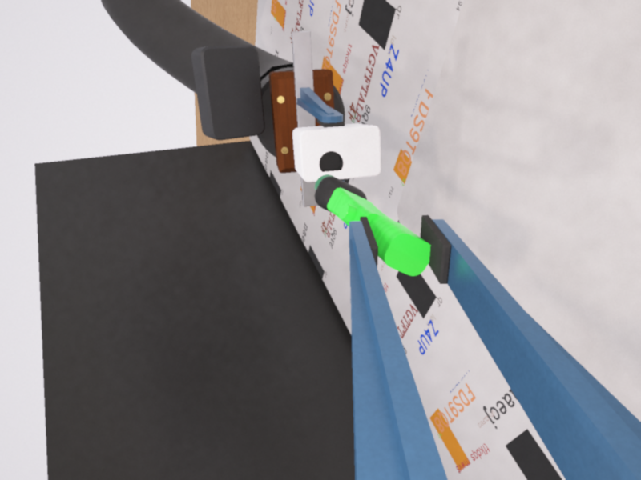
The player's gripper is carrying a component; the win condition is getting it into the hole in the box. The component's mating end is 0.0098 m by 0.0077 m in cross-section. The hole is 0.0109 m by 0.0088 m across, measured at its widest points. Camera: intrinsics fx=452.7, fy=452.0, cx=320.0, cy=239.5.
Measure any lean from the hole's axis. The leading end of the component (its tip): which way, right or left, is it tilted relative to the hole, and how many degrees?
Left, 7°
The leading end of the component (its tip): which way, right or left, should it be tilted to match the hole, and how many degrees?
Right, 7°
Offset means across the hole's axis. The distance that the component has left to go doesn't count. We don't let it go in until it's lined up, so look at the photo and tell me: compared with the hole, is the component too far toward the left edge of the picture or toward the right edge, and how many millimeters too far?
Toward the left edge, 6.4 mm
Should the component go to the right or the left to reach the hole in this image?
The right
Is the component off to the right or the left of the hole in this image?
The left
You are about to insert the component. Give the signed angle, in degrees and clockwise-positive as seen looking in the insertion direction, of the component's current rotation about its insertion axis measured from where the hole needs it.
+31°
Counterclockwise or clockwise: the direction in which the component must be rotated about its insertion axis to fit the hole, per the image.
counterclockwise
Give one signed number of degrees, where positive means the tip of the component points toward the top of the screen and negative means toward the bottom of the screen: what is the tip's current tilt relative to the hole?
4
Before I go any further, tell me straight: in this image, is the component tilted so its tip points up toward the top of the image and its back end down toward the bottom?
Yes
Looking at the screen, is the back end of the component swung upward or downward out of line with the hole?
downward
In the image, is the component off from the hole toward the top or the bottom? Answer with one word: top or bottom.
bottom
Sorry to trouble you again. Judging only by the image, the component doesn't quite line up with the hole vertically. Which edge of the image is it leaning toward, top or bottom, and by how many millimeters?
Bottom, 5.9 mm
